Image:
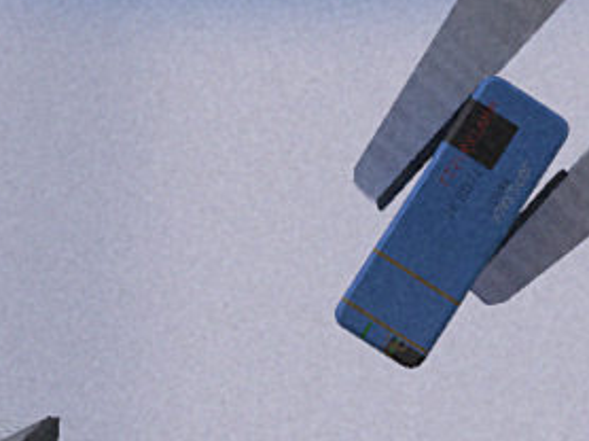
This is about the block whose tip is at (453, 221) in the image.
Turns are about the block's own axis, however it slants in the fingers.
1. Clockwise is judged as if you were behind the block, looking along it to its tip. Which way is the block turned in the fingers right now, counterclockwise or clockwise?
clockwise
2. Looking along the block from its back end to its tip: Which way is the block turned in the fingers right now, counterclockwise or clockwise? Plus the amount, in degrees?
9° clockwise
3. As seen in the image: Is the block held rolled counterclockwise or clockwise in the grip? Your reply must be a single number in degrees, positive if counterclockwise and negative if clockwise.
9
